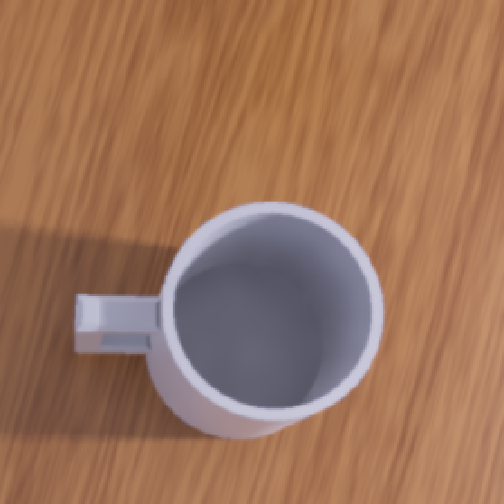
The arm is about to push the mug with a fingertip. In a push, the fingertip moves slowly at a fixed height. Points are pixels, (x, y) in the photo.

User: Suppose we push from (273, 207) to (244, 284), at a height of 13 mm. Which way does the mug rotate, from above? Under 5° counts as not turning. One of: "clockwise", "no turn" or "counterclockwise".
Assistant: no turn

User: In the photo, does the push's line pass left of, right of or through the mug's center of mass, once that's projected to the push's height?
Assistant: Through it

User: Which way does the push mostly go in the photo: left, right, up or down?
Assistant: down
